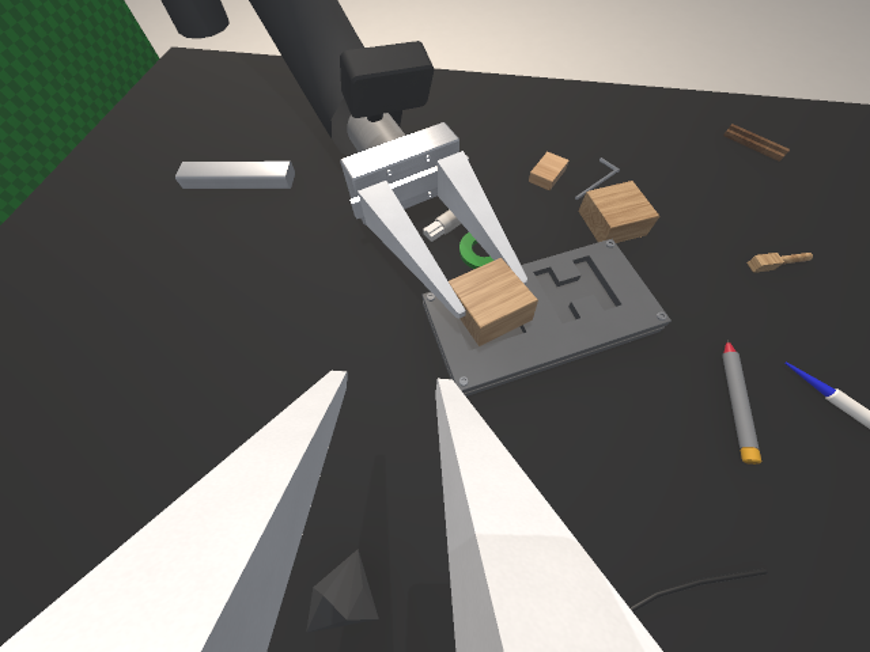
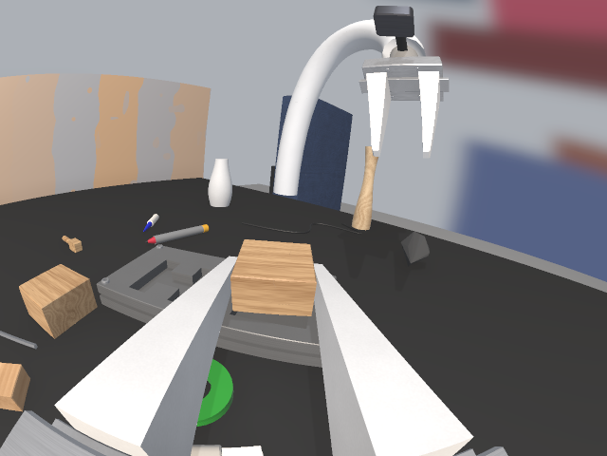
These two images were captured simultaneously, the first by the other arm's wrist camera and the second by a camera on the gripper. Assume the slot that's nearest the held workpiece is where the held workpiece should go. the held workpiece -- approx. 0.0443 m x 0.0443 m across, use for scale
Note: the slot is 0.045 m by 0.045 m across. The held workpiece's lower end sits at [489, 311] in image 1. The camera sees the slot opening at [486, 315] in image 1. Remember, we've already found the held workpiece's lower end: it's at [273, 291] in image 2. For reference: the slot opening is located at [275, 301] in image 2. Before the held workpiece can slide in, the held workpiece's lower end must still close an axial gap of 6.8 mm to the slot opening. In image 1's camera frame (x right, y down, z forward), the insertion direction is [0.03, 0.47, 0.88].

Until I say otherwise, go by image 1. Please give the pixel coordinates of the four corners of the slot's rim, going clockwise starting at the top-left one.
[447, 299], [502, 283], [526, 332], [468, 350]
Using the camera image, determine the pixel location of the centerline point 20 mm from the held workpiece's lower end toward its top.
[491, 294]
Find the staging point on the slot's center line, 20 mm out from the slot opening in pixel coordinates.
[489, 301]
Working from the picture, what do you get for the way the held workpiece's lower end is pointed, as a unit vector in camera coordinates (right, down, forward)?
[0.05, 0.54, 0.84]
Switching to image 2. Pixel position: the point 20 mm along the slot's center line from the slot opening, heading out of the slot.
[277, 273]
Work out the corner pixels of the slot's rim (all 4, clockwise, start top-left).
[251, 279], [312, 289], [306, 328], [229, 314]
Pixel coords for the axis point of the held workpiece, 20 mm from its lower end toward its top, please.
[275, 264]
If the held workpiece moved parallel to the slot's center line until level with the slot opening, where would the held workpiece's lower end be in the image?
[273, 300]
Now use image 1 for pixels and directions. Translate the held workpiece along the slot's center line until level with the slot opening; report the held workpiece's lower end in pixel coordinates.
[488, 315]
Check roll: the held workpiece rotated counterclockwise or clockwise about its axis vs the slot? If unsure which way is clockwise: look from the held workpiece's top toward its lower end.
counterclockwise
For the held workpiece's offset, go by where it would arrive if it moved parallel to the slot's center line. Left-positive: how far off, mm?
-1.4 mm
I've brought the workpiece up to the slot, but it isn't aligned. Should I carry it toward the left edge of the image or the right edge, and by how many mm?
The left edge, 1.4 mm
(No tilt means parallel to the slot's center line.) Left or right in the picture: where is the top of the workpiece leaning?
Left
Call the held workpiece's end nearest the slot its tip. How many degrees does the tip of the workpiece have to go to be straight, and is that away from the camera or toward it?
4°, away from the camera
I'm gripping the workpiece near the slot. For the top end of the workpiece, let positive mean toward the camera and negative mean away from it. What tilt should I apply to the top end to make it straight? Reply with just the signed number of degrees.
4
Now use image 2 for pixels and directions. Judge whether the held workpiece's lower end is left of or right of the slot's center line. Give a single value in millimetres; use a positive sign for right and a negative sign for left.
-1.3
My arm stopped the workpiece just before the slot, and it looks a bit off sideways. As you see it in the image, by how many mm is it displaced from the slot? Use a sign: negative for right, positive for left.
+1.3 mm
